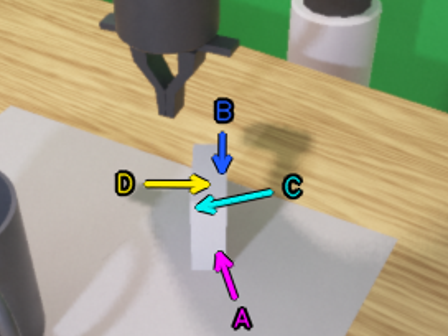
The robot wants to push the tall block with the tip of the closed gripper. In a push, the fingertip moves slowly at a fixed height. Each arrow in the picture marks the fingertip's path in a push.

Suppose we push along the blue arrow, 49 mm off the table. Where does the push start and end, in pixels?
From (222, 134) to (221, 170)

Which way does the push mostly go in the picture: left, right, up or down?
down

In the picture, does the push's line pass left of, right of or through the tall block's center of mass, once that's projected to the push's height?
Right of it

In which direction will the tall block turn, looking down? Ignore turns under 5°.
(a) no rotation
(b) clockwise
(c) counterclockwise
b
